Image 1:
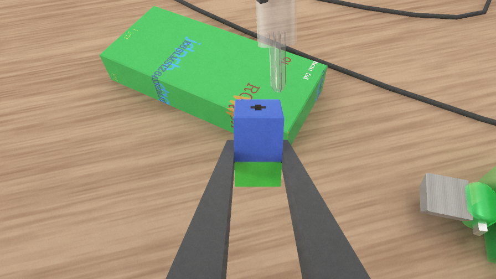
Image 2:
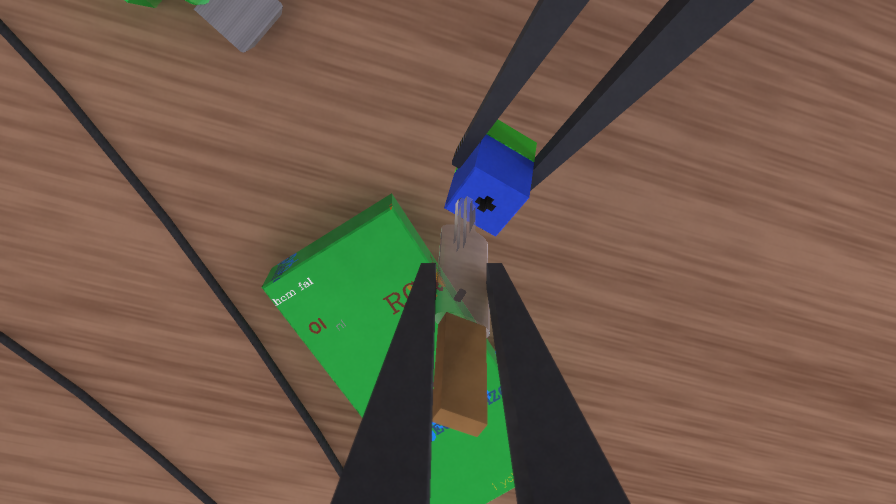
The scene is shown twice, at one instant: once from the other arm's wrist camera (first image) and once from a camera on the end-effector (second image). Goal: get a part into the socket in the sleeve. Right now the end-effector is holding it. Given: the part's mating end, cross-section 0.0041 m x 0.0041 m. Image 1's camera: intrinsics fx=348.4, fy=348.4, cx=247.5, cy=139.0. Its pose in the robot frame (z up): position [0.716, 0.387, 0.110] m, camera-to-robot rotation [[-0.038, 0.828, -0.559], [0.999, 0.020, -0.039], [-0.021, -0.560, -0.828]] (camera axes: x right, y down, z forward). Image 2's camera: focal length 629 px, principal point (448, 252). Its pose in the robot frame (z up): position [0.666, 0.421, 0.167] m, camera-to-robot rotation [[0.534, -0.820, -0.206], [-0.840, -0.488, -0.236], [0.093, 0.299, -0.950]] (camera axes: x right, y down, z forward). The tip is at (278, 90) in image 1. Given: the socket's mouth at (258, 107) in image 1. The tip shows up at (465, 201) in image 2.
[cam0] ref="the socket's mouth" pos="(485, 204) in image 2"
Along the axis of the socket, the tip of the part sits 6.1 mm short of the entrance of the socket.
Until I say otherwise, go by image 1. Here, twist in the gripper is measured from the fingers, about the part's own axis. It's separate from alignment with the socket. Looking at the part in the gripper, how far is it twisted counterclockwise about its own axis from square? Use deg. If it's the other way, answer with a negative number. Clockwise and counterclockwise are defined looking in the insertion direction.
-25.6
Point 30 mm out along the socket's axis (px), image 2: (464, 298)
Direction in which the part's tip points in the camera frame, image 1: [0.07, 0.81, 0.58]
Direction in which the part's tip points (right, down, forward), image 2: [0.04, -0.59, 0.80]
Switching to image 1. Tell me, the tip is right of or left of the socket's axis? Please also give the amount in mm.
Right, 5.8 mm
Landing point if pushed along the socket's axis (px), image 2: (469, 184)
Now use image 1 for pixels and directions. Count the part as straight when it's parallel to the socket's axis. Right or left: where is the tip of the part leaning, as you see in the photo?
right
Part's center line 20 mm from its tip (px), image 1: (276, 19)
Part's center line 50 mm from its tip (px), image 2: (460, 374)
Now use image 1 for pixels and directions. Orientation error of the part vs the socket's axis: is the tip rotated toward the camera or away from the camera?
Away
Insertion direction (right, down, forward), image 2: [0.18, -0.66, 0.73]
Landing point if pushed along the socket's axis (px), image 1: (277, 110)
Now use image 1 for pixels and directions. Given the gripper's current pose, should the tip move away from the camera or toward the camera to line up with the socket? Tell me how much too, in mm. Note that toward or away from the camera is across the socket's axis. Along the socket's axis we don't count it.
Away, 2.2 mm
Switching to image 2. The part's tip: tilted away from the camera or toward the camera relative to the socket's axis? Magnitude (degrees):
Away, 6.9 degrees
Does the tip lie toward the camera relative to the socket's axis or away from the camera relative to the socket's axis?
Toward
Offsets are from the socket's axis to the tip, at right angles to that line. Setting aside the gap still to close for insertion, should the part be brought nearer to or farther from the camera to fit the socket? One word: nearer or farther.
farther
